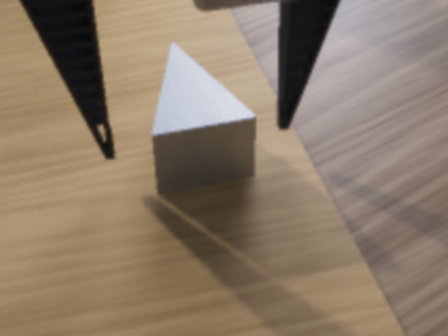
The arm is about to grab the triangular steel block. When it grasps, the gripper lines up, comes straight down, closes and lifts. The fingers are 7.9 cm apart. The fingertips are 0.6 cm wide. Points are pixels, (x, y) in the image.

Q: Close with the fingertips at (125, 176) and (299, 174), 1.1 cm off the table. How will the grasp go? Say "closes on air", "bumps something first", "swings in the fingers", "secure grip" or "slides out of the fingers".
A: slides out of the fingers
